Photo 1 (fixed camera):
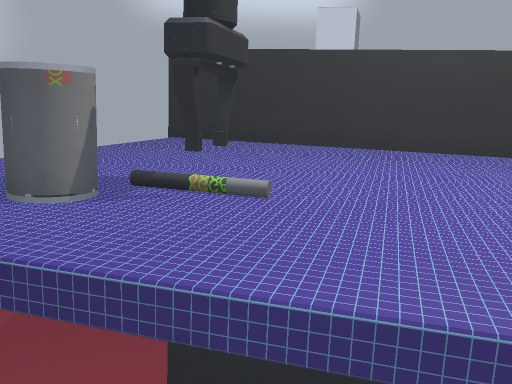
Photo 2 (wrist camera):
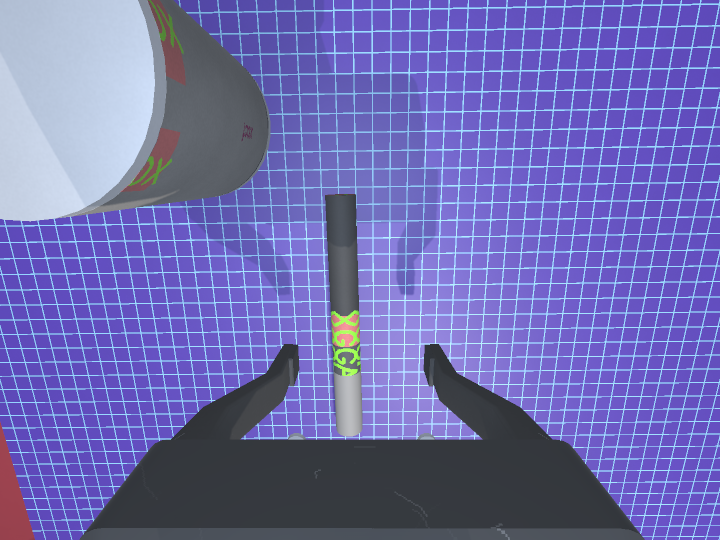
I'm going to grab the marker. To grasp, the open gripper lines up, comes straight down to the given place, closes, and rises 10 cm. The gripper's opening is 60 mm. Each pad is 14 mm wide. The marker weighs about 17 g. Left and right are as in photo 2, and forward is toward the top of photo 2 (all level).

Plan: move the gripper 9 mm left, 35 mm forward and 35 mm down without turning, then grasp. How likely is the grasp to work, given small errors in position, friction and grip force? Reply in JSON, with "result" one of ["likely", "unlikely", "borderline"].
{"result": "likely"}

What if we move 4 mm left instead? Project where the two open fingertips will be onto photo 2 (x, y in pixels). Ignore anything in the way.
(291, 356) and (416, 356)
